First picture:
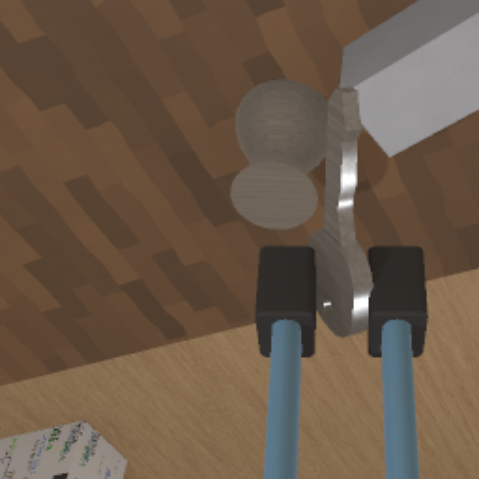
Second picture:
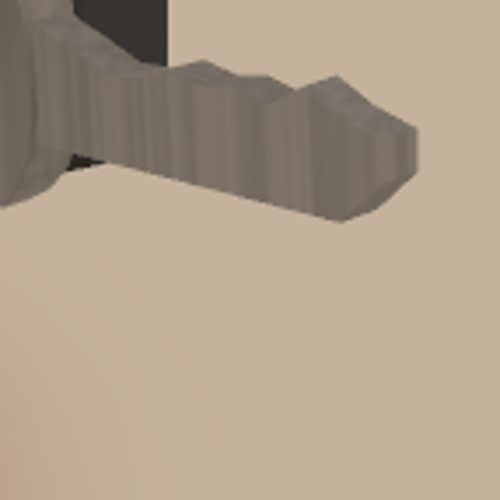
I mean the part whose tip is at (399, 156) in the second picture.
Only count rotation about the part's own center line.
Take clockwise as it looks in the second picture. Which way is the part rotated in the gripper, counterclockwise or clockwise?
Counterclockwise
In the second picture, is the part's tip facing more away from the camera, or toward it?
Toward
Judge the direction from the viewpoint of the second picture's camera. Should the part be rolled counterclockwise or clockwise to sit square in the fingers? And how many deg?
Clockwise, 26.9°
